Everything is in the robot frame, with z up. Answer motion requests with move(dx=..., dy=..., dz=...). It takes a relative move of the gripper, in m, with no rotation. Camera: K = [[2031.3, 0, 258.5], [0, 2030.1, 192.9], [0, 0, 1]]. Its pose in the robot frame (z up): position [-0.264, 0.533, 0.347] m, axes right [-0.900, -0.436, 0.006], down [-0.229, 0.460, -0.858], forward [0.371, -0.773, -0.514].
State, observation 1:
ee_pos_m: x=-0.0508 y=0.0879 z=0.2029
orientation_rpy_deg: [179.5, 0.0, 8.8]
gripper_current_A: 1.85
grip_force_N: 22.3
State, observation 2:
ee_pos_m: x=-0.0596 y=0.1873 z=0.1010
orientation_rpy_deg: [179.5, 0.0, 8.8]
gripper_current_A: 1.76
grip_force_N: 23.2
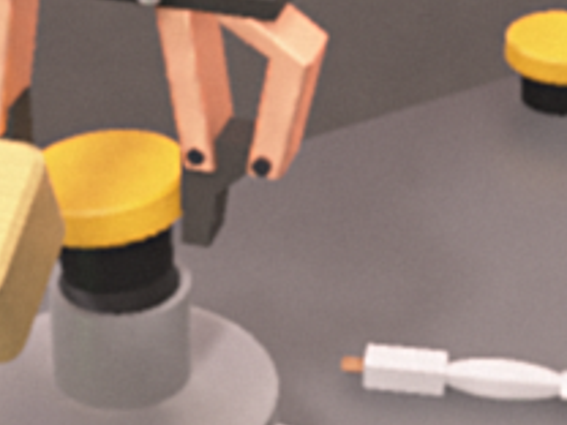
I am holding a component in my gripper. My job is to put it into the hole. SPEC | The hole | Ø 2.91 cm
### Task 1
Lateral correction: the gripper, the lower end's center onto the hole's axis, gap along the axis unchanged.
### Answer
move(dx=-0.0003, dy=0.0001, dz=0.0000)

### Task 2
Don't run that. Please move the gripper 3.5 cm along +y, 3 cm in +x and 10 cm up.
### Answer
move(dx=0.0300, dy=0.0350, dz=0.1000)
